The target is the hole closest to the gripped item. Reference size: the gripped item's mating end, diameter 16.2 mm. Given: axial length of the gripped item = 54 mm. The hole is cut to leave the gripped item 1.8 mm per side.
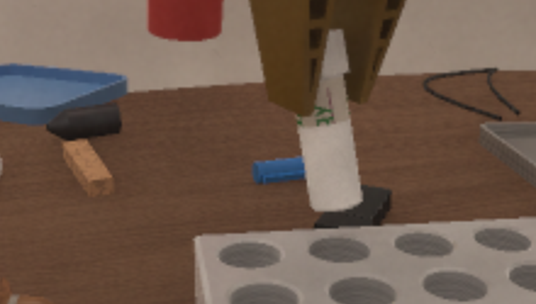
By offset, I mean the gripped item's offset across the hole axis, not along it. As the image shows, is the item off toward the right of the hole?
No
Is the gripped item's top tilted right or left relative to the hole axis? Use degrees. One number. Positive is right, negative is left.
-11
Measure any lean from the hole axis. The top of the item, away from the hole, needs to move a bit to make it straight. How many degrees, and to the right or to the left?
11° to the right
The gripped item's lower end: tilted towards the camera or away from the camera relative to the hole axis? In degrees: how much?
Towards, 9°
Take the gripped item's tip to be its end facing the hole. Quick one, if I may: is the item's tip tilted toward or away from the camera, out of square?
Toward
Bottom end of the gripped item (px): (337, 205)
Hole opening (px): (339, 247)
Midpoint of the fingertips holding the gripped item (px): (318, 101)
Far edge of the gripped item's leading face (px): (338, 200)
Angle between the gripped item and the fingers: 21°
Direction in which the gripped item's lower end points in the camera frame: [0.18, 0.96, 0.23]
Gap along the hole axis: 14 mm
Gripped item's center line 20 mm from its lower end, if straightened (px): (339, 144)
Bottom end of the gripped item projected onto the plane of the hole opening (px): (335, 245)
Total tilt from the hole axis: 14°
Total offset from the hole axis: 2 mm
